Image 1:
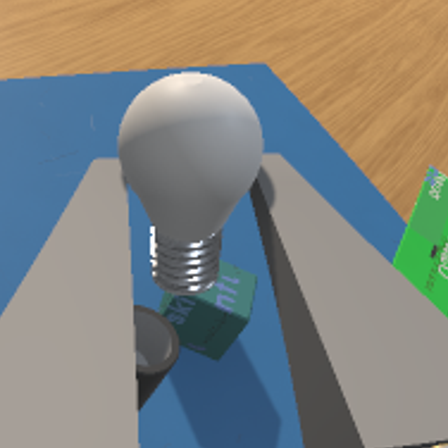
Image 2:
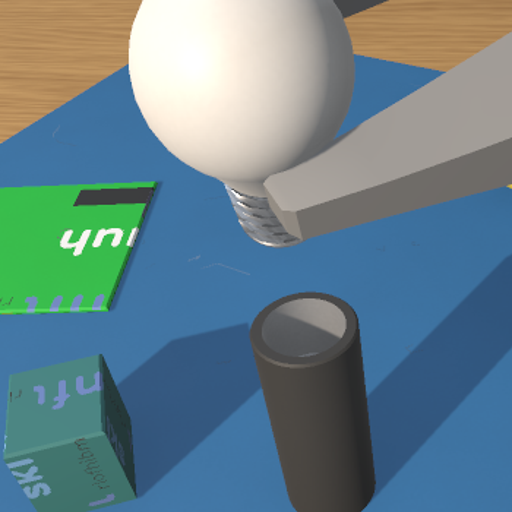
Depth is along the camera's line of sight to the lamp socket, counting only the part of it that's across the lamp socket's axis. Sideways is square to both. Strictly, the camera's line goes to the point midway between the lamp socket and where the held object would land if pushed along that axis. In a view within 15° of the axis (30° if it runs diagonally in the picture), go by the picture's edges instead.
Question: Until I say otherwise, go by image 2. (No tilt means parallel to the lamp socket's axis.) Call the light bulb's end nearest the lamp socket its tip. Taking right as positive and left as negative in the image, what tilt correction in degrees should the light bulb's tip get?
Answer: -3°

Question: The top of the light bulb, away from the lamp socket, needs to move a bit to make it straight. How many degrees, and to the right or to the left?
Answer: 3° to the right

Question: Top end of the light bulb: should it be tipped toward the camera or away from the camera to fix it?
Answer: away

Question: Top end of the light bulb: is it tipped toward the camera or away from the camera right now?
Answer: toward

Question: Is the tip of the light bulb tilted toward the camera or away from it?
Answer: away

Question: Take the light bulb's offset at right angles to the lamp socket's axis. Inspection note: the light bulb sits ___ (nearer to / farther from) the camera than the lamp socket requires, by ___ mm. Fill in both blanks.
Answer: Farther from, 0.7 mm
